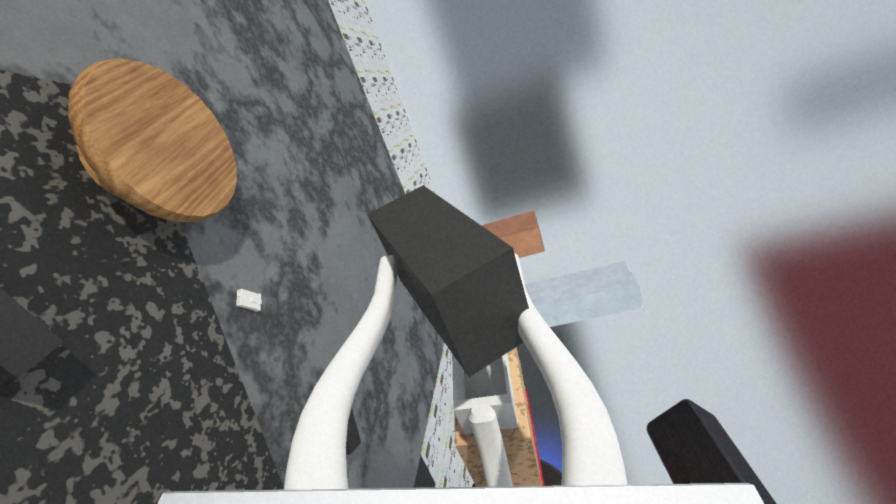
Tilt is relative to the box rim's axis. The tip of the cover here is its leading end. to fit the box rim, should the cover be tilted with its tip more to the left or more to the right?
left
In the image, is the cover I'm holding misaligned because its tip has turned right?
Yes
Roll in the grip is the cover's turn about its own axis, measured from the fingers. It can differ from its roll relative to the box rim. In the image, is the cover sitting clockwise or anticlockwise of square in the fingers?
anticlockwise
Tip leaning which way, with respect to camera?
Toward the camera.
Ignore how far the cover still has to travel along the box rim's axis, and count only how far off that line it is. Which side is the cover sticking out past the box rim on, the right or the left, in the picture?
left
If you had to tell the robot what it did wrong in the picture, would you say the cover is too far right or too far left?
I'd say it's too far left.
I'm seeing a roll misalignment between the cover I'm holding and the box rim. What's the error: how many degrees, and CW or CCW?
27° CCW
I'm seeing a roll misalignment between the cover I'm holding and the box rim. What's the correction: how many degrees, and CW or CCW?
27° CW
